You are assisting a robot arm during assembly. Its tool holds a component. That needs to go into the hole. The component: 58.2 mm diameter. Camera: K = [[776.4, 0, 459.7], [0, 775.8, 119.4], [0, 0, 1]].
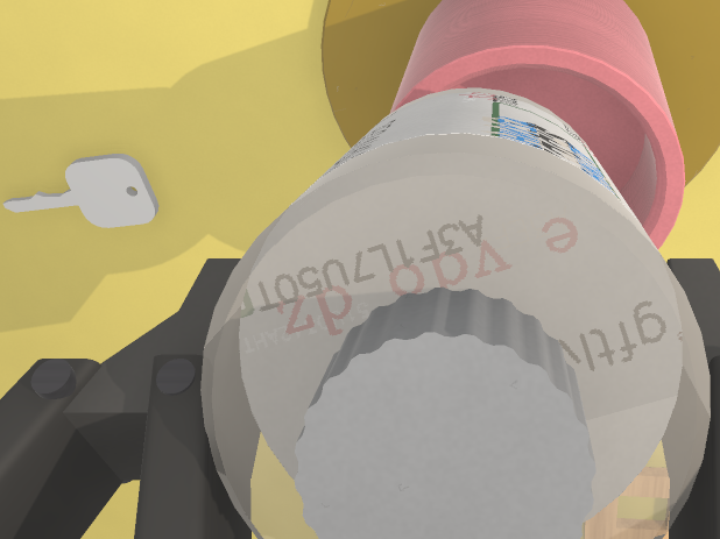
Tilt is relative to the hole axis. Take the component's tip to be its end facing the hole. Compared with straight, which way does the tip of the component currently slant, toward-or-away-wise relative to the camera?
Away from the camera
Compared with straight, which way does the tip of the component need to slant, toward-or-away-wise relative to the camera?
Toward the camera
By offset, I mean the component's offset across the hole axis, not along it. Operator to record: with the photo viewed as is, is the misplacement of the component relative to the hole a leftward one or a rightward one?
Leftward
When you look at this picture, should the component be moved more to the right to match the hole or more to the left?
right
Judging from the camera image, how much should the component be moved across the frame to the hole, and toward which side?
11 mm toward the right
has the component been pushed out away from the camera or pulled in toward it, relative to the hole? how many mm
pulled in toward the camera, 3 mm
